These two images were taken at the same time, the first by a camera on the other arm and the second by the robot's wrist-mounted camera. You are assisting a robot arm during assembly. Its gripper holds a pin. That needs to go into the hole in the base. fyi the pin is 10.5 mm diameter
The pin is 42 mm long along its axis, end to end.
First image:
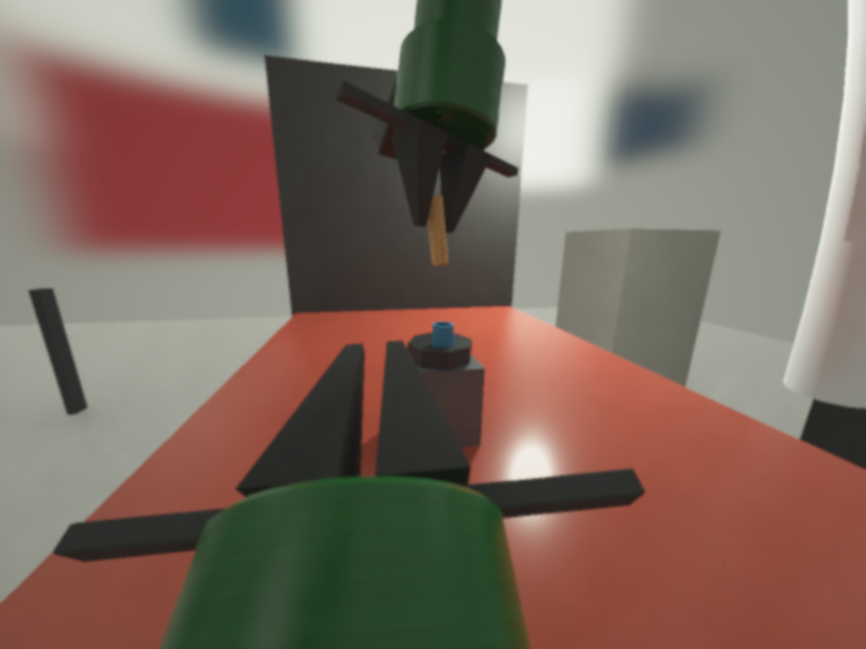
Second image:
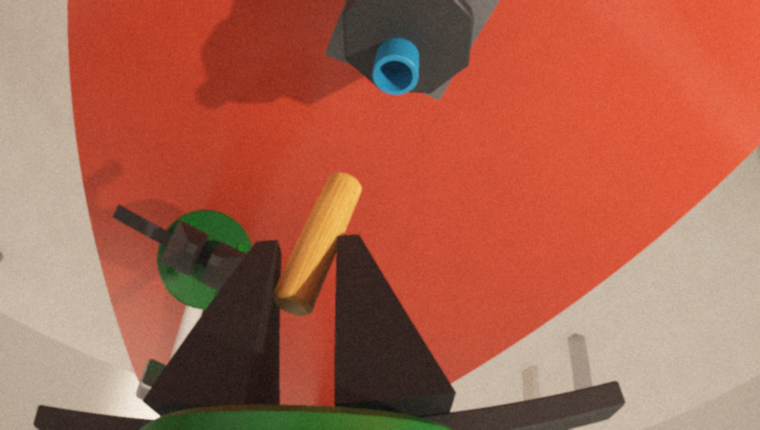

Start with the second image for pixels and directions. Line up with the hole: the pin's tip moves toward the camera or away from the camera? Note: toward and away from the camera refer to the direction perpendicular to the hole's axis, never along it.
toward
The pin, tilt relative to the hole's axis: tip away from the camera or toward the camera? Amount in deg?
toward, 5°
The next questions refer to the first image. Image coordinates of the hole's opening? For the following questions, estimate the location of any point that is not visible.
x=443, y=323
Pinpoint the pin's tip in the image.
x=440, y=264
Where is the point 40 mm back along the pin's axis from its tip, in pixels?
x=433, y=199
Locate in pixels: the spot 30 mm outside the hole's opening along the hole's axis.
x=443, y=283
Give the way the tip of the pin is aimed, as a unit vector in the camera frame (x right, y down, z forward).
[0.11, 0.91, 0.39]
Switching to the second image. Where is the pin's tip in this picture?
x=345, y=182
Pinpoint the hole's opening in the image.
x=395, y=76
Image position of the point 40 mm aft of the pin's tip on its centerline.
x=293, y=300
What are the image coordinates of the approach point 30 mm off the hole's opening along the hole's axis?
x=388, y=124
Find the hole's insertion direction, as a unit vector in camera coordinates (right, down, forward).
[0.08, -0.73, 0.68]
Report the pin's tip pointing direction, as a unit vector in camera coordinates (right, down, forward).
[0.26, -0.75, 0.61]
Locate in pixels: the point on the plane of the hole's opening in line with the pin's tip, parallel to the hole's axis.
x=363, y=101
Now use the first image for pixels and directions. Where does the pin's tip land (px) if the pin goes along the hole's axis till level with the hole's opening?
x=439, y=329
